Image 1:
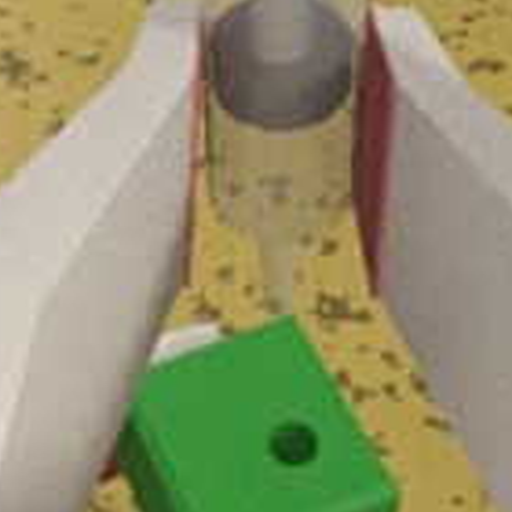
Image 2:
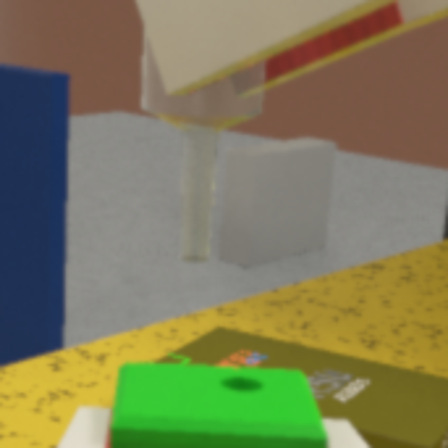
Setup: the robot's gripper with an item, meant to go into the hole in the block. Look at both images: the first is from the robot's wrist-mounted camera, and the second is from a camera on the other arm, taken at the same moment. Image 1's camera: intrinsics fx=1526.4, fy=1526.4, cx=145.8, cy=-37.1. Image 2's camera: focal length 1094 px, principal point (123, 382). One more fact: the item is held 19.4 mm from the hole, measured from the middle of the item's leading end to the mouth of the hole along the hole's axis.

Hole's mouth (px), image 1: (293, 443)
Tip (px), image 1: (280, 302)
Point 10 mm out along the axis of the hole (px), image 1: (295, 401)
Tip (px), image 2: (194, 259)
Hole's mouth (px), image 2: (241, 384)
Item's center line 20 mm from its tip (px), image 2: (200, 127)
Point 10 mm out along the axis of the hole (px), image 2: (246, 323)
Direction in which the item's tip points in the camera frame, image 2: [-0.03, 0.94, 0.34]
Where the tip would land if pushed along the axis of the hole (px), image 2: (186, 377)
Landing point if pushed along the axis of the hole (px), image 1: (275, 387)

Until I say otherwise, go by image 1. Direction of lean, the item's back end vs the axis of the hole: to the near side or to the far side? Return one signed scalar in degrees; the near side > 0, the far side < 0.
0

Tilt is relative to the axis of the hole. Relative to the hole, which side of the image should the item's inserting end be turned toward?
Left

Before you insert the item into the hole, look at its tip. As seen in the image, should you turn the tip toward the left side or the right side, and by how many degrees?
The left side, 2 degrees

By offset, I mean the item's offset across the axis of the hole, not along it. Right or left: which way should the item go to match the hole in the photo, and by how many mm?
Right, 3 mm

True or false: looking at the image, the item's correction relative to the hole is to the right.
True

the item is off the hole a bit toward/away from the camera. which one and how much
away, 9 mm

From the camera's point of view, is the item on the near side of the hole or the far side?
The far side.
